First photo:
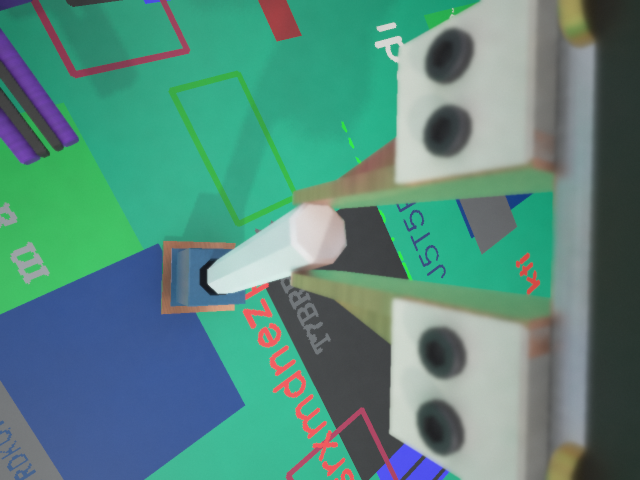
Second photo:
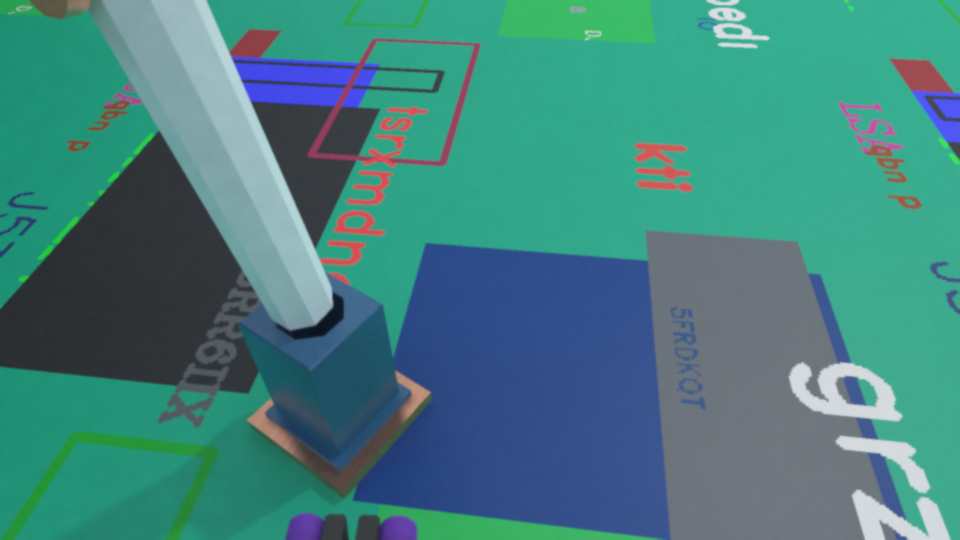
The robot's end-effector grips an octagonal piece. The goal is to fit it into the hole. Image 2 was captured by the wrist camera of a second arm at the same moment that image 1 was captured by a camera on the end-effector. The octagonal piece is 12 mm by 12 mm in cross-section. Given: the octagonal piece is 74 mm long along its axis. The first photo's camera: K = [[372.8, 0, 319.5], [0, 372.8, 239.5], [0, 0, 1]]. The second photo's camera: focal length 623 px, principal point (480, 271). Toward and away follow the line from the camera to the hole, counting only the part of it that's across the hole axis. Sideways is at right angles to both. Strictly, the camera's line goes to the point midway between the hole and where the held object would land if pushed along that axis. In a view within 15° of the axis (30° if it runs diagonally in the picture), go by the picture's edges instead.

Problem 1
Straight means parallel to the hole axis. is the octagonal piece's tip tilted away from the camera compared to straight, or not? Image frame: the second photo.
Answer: yes

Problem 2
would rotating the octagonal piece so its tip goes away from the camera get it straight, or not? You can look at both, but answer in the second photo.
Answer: no

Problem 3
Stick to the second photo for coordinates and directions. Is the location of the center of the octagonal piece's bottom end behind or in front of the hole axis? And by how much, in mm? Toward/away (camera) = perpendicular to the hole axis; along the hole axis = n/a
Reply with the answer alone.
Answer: behind, 2 mm

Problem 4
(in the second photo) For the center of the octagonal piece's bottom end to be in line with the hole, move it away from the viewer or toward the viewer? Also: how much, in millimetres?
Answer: toward, 2 mm

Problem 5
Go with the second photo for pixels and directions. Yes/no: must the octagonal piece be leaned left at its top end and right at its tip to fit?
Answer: no
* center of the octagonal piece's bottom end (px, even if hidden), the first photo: (224, 276)
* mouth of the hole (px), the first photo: (218, 276)
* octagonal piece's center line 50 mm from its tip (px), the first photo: (274, 253)
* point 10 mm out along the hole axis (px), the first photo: (225, 276)
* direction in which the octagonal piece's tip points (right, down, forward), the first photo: [-0.47, 0.20, 0.86]
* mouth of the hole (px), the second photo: (310, 312)
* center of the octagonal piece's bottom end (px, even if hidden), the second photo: (303, 305)
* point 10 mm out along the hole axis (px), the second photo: (299, 277)
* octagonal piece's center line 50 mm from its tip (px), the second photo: (194, 93)
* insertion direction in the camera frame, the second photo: [0.01, 0.70, 0.71]
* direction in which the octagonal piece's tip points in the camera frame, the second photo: [0.08, 0.63, 0.77]
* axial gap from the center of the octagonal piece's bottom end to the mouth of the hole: 1 mm
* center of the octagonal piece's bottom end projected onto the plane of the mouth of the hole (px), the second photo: (304, 308)
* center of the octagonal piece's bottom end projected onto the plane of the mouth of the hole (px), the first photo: (223, 276)

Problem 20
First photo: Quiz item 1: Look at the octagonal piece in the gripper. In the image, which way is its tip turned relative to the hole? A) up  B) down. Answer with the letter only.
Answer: B

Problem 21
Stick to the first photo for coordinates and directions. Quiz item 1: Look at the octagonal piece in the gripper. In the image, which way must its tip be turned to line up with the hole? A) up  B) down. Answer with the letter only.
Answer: A

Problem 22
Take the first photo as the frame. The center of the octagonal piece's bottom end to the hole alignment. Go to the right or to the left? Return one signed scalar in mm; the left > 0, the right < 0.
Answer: +2

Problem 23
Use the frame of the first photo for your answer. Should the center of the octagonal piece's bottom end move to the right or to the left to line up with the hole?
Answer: left

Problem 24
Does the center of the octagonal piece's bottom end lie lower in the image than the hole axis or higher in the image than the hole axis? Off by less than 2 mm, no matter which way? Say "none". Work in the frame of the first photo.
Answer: none
